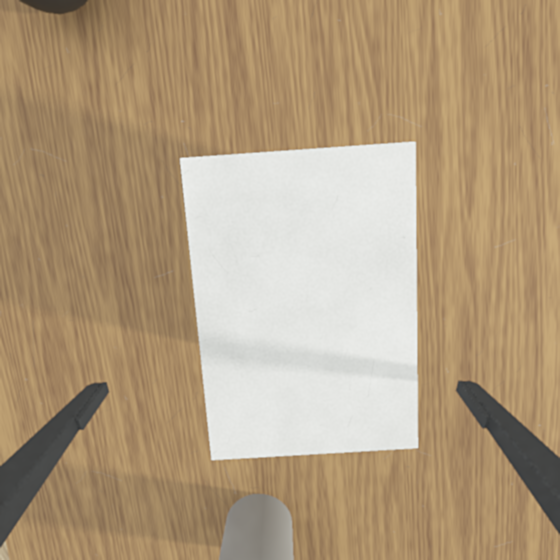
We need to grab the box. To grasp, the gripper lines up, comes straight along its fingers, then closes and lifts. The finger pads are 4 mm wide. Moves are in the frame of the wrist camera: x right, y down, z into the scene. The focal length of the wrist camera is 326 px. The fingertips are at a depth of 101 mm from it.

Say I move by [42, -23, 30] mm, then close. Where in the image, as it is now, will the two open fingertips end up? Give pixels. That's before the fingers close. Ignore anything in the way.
[251, 304] and [520, 302]

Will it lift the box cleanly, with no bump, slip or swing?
No.
